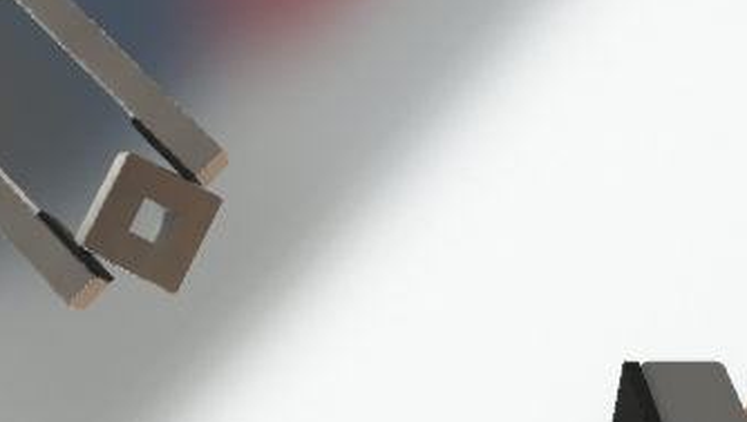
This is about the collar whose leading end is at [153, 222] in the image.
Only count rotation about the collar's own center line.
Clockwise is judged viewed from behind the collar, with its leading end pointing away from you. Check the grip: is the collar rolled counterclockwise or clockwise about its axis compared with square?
Clockwise
